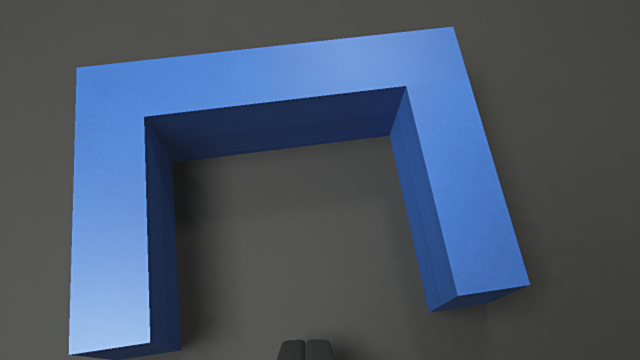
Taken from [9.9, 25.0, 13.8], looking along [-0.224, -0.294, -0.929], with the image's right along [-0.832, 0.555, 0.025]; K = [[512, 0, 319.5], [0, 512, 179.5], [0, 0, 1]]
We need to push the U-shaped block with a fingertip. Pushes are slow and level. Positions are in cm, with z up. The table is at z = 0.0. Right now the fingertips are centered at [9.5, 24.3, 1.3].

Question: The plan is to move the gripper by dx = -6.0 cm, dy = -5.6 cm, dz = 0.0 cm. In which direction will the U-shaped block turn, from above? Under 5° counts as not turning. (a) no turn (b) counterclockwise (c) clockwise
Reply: b
